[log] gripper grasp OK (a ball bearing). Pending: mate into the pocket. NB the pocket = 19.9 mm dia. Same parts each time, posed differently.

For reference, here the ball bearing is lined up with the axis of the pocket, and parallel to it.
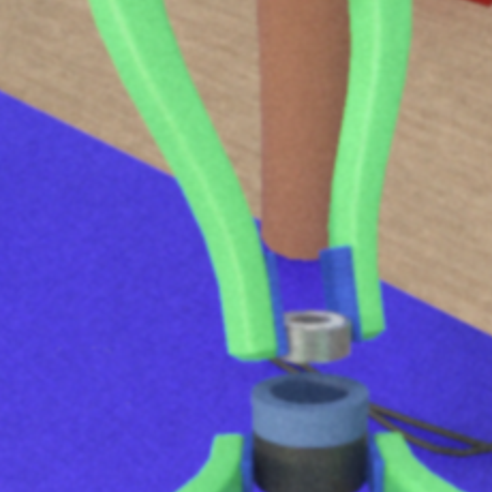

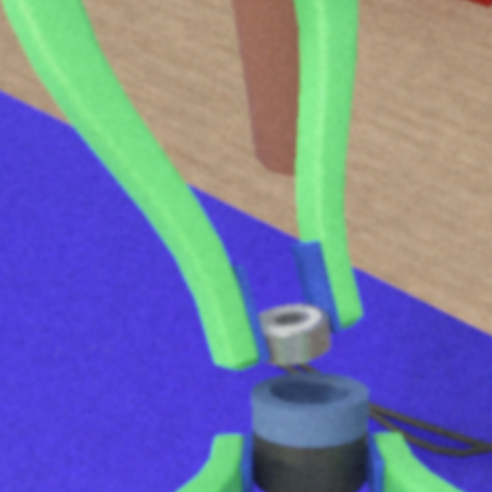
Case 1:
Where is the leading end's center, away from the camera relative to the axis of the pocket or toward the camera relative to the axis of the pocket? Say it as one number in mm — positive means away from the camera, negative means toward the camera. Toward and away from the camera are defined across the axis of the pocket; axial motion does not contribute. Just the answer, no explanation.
6.7

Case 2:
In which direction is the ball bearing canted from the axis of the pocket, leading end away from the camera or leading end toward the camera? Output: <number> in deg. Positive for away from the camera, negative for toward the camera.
9

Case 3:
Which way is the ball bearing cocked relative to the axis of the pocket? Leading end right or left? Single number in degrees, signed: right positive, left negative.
7
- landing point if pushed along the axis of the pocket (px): (292, 381)
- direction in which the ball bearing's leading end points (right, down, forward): [0.13, 0.89, 0.45]

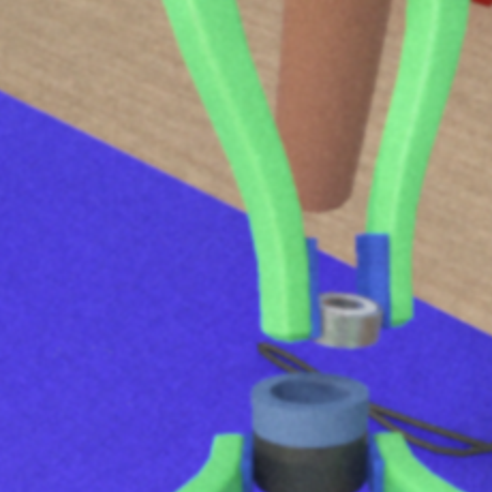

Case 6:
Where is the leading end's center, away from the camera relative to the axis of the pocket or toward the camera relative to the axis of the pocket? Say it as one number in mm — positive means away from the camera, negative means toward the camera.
5.8

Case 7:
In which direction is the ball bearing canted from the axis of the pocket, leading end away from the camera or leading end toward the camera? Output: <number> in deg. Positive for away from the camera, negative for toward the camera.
4

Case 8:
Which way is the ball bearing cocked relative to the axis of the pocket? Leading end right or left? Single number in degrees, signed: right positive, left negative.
-5
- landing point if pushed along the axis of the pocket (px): (339, 383)
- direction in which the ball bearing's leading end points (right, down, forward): [-0.08, 0.92, 0.38]

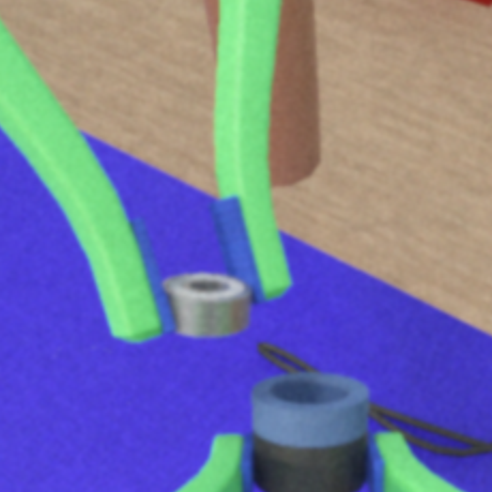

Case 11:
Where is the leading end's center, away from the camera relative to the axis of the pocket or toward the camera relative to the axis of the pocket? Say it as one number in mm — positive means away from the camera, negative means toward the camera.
-14.5

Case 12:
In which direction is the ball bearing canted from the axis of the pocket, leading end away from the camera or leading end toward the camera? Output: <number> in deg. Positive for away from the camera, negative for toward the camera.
6

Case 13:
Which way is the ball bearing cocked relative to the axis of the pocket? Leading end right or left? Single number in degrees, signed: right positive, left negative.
-4
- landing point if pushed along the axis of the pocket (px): (209, 413)
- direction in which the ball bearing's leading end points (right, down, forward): [-0.07, 0.91, 0.41]

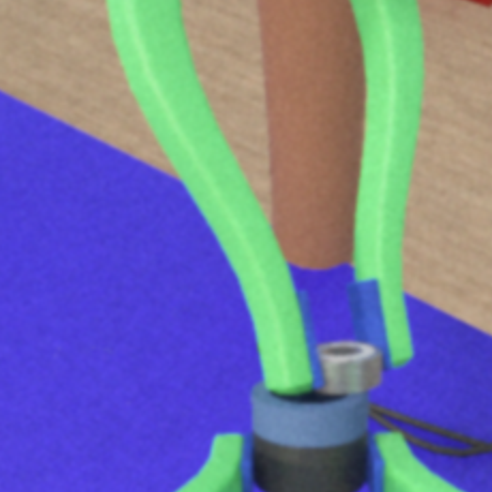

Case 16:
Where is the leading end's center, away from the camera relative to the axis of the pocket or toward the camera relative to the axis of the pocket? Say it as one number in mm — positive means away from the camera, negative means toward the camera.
5.4

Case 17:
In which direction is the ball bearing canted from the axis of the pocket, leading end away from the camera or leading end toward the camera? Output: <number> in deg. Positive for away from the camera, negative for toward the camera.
-1

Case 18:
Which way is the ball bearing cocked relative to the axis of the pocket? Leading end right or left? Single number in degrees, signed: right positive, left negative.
3
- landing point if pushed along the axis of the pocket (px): (343, 383)
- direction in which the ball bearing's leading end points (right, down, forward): [0.05, 0.96, 0.29]

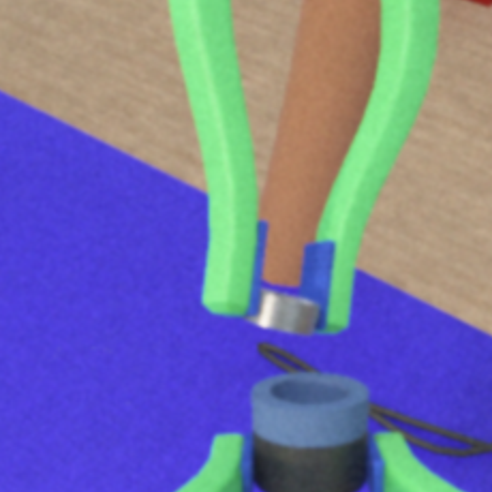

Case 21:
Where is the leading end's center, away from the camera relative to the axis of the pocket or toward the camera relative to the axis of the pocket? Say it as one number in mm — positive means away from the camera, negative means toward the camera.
12.1

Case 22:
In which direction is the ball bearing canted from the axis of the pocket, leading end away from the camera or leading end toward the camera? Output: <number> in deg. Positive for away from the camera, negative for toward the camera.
-9

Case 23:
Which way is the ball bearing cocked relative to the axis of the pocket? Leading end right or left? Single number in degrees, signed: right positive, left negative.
-15
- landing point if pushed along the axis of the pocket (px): (276, 375)
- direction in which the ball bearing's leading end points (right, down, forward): [-0.25, 0.96, 0.15]

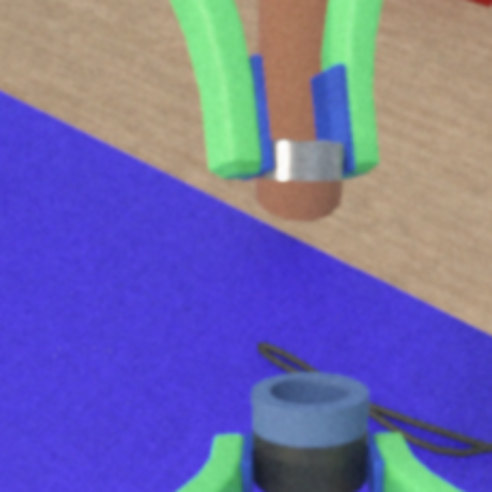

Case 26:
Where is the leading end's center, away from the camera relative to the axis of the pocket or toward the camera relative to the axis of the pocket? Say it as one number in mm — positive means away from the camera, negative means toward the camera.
-2.1

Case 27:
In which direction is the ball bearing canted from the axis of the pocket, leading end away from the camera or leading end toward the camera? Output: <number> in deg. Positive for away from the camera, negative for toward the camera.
-1

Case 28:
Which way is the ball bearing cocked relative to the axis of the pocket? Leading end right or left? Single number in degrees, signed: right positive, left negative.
-2
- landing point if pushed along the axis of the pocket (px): (298, 393)
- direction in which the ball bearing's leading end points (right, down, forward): [-0.02, 0.96, 0.29]

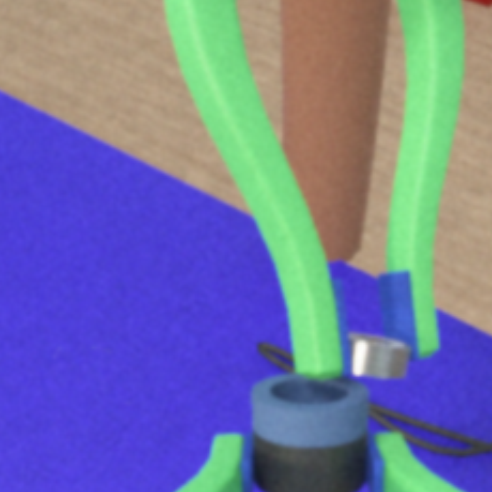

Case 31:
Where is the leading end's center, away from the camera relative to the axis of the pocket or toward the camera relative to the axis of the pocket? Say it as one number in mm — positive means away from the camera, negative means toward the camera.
10.7

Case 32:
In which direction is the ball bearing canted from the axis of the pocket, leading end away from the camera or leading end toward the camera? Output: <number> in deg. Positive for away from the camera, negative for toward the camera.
-8

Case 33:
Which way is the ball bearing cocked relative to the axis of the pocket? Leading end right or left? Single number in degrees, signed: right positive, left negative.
-9
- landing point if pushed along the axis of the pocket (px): (368, 377)
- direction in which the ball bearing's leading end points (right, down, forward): [-0.16, 0.97, 0.18]
